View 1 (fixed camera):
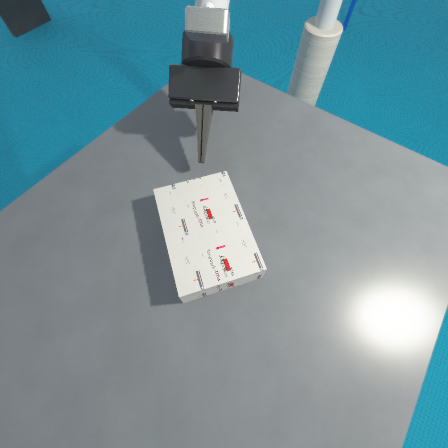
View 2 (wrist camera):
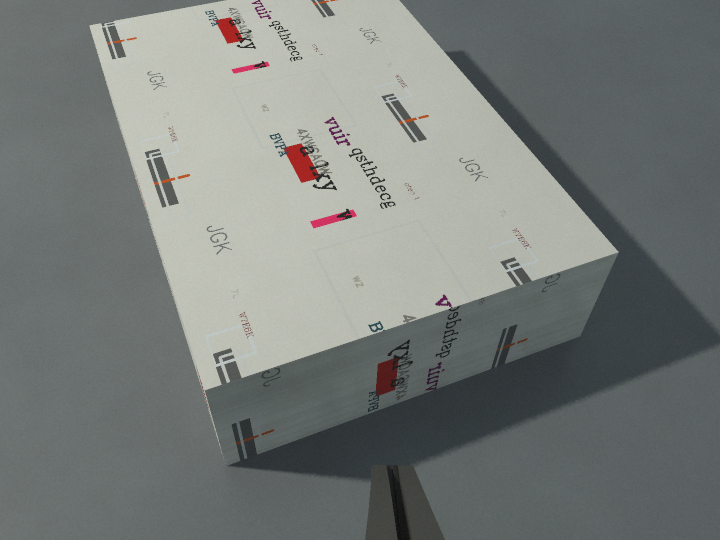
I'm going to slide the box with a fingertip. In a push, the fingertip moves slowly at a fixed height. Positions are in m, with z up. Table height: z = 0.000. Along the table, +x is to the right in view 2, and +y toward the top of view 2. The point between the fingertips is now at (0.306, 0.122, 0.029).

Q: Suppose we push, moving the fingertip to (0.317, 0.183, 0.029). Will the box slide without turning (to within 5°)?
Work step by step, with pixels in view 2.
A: The push goes from (390, 491) to (425, 273).
In view 2, it goes mostly up.
The center of mass is at (315, 169). Projected to the push's height, it's at (315, 144).
The push's line passes right of the center of mass.
Pushing up, right of the center of mass, turns it counterclockwise.
Answer: No.
